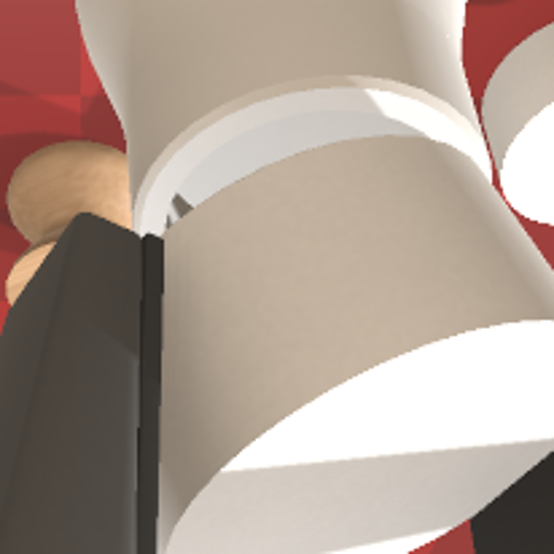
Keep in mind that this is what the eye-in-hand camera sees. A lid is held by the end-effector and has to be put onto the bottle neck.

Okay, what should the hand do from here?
Tilt the lid's back end 17° left and 6° toward the camera, pivoting on its leading end. Move the lid 2.9 mm right and 0.8 mm away from the camera. Then slide it straight on.

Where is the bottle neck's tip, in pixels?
x=312, y=225

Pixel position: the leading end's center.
x=291, y=305

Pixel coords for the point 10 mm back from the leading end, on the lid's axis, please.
x=342, y=398

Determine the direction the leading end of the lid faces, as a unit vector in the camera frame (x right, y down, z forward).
[-0.38, -0.81, 0.44]

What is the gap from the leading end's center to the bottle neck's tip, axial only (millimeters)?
9.1

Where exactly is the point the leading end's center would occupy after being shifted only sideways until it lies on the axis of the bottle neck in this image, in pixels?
x=326, y=305

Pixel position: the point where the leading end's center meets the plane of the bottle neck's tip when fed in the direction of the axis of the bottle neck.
x=278, y=225
